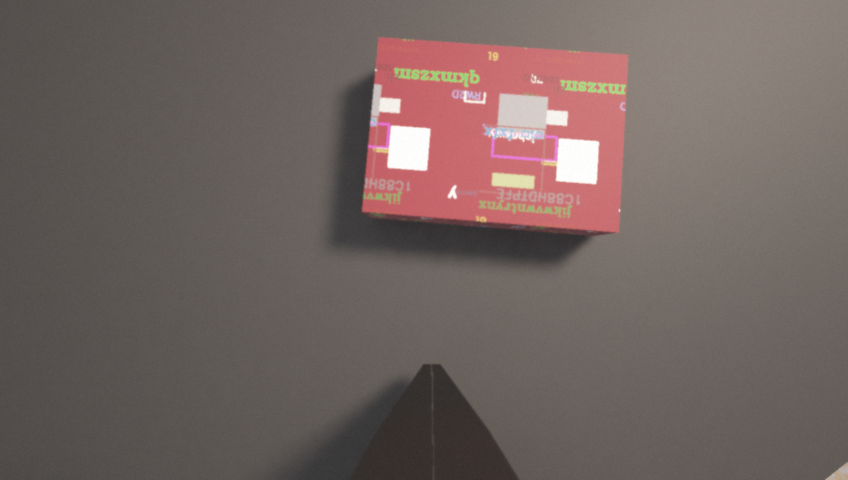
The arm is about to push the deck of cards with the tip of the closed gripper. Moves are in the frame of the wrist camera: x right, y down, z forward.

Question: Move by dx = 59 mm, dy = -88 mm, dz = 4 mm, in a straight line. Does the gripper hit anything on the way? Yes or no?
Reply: Yes

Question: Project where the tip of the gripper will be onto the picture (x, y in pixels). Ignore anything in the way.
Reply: [598, 119]
